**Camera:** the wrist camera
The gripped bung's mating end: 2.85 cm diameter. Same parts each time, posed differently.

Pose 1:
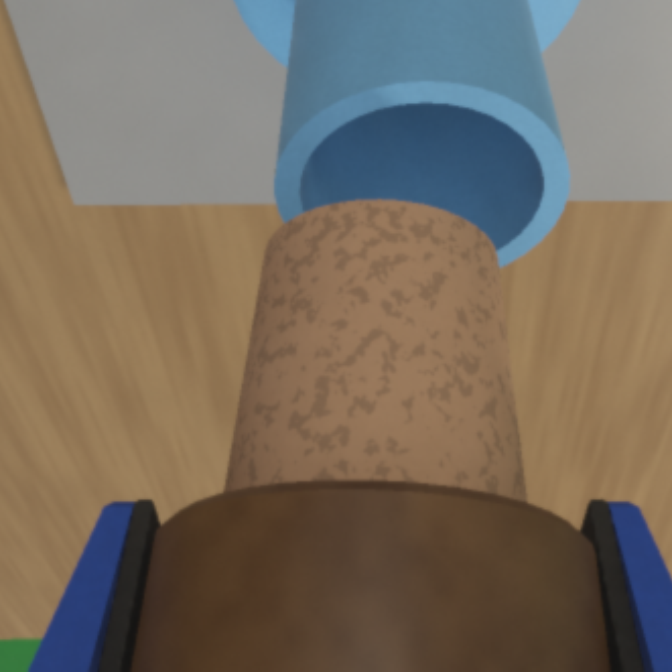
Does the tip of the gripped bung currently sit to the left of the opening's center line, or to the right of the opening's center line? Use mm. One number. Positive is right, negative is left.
-5.0
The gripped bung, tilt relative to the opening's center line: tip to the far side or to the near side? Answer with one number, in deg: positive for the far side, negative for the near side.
-9
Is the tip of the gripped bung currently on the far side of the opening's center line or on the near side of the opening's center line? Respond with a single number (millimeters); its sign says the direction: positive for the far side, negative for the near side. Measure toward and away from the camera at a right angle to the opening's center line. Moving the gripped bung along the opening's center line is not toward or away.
4.1
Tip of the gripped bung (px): (380, 264)
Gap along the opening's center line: 7.0 mm

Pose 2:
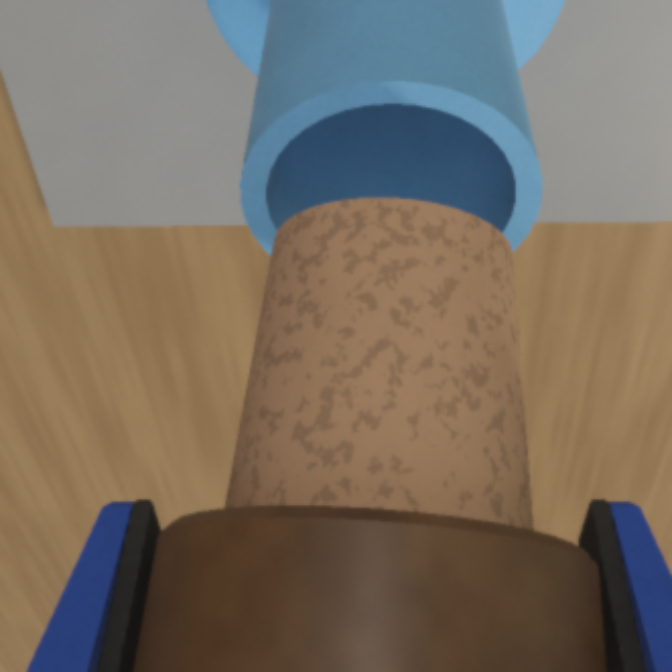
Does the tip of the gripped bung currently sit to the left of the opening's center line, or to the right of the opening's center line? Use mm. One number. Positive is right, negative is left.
0.0
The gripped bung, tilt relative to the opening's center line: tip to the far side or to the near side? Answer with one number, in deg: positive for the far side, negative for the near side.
-17
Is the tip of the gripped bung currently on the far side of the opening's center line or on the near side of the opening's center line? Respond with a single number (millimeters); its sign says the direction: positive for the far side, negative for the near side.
3.2
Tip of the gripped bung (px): (392, 254)
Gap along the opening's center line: 5.3 mm

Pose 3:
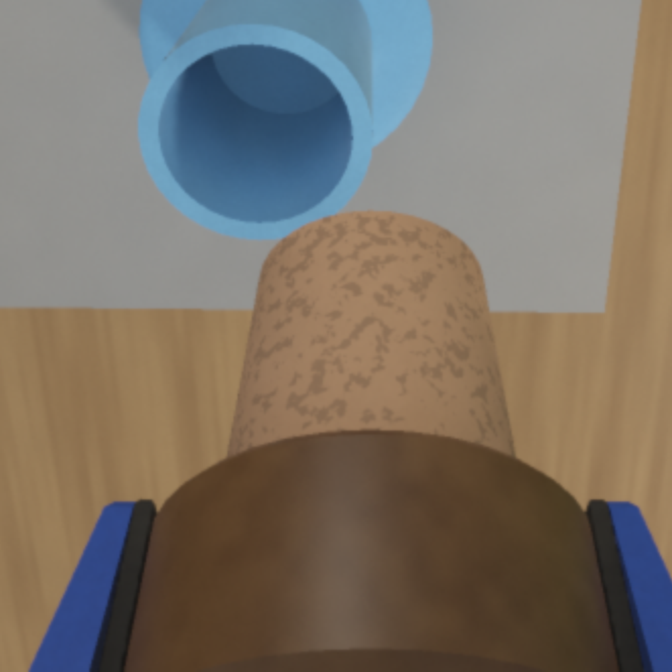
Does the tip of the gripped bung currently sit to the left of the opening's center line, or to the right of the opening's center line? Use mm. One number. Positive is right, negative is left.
18.0
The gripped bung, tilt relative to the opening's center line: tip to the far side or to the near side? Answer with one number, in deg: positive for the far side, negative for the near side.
-18
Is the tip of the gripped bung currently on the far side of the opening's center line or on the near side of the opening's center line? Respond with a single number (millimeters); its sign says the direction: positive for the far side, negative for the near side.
4.4
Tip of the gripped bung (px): (371, 289)
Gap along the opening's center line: 29.3 mm

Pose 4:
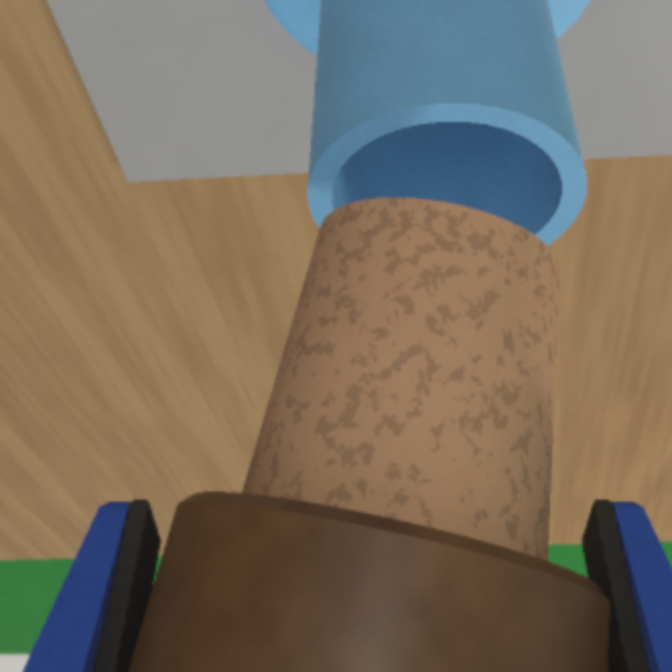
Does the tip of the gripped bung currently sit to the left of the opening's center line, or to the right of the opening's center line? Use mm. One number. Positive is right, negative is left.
-1.5
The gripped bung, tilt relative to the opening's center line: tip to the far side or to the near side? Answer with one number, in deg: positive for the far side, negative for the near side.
-10
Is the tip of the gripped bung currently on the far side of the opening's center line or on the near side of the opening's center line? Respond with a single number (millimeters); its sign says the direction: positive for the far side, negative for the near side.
-5.5
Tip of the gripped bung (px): (437, 254)
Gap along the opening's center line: 11.8 mm

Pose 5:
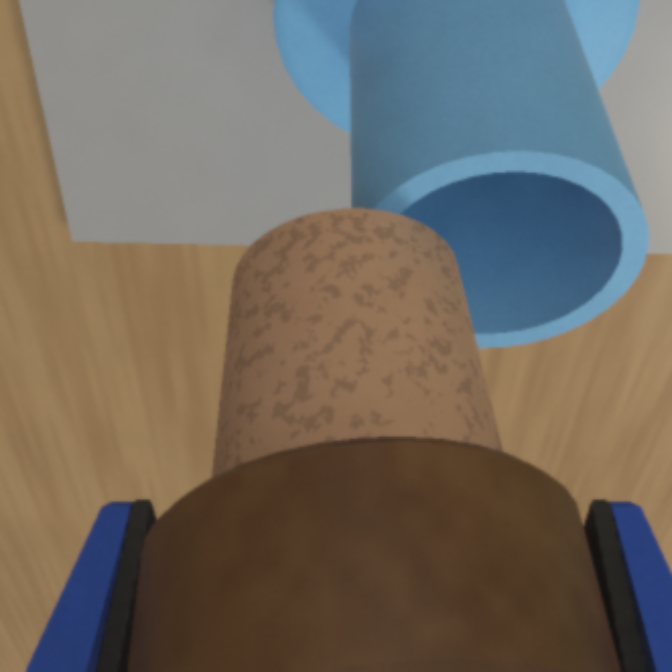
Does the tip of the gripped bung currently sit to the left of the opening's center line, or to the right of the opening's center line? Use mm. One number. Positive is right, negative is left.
-18.3
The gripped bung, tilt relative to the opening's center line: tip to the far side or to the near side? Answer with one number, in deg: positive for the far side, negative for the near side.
-1
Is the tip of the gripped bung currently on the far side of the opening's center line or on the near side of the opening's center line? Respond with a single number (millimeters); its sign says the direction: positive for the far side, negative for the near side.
1.2
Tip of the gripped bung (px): (346, 285)
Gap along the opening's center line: 0.9 mm

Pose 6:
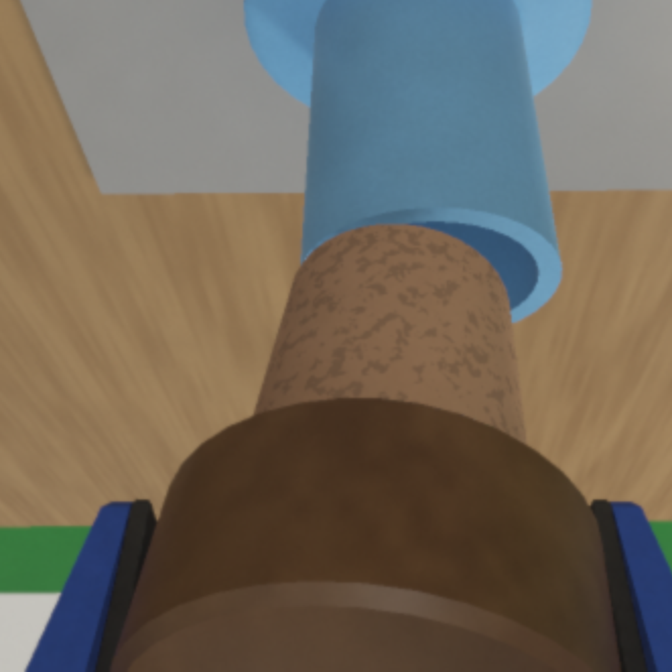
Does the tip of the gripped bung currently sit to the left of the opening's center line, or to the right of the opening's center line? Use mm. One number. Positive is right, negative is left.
-4.1
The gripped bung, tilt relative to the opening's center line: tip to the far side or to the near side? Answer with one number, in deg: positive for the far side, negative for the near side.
18
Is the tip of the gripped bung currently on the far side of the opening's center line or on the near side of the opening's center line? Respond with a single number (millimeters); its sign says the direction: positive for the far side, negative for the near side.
-7.0
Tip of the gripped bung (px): (398, 310)
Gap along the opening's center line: 7.8 mm
